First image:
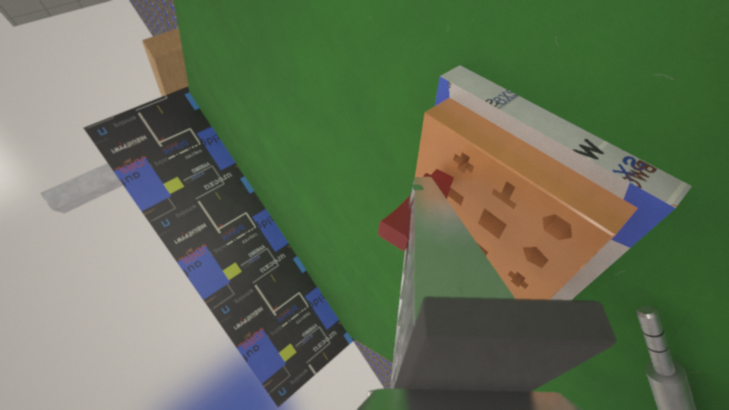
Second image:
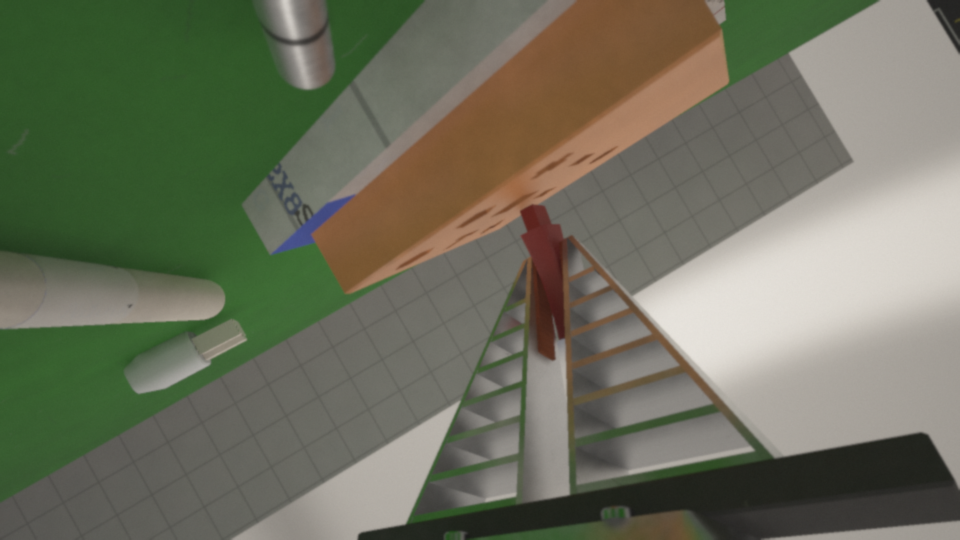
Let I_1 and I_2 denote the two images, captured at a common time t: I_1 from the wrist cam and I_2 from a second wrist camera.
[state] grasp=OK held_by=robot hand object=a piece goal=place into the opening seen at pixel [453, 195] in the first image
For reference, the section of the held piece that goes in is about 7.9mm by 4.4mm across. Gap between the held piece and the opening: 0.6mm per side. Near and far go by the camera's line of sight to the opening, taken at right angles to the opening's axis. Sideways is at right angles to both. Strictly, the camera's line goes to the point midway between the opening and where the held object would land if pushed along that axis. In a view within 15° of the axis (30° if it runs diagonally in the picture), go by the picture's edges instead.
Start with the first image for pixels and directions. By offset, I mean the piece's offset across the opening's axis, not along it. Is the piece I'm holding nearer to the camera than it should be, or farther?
It's nearer than it should be.
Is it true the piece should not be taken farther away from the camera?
No
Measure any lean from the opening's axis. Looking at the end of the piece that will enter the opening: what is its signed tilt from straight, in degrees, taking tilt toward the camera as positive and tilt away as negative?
-9.6°
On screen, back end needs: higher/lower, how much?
Higher, 9.3°
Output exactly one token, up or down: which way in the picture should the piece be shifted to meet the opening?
down
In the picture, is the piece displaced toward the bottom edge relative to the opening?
No
